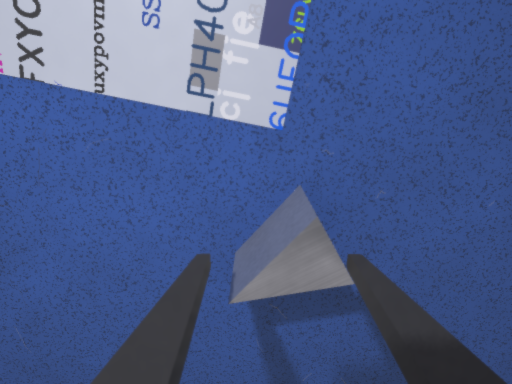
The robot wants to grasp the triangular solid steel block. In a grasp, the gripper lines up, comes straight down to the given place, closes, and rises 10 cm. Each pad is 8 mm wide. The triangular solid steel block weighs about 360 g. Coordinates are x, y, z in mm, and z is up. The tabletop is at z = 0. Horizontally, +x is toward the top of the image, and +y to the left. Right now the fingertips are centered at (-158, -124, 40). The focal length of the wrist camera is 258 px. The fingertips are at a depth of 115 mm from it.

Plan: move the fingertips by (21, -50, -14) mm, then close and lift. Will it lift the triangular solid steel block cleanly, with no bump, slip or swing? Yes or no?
No

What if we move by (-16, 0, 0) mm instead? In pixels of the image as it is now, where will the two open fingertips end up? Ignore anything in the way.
(212, 289) and (343, 289)

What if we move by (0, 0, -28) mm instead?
(219, 230) and (330, 230)

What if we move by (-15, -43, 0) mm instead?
(304, 287) and (435, 287)

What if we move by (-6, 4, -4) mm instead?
(203, 266) and (333, 266)

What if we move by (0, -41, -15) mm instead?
(297, 242) and (418, 242)

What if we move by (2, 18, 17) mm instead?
(155, 280) and (314, 281)

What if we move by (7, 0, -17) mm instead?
(215, 228) and (337, 228)
